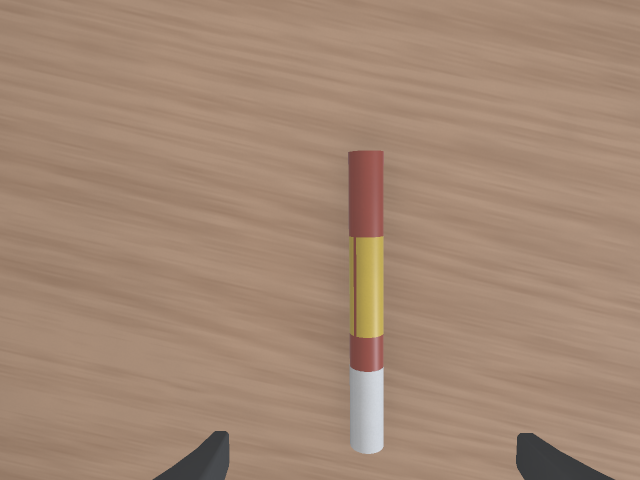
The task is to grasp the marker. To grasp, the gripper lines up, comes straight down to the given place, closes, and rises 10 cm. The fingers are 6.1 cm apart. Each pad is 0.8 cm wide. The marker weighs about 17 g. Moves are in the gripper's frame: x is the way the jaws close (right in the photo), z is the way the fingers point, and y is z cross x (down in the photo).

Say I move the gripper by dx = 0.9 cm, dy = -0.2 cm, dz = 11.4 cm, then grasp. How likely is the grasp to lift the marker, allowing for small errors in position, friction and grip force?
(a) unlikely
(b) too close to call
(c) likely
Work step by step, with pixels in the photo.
Open fingertips: [300, 302] and [429, 302]
Their height above the table: 0.6 cm
Way in: clear.
The fingers overlap it by 1.0 cm from their tips.
Width at the pads: 1.5 cm
Once gripped, the pads press on it head-on.
Weight: about 17 g
Center of mass: [366, 304], 0.0 cm horizontally from the middle of where it's gripped
The pads can hold that.
Answer: c
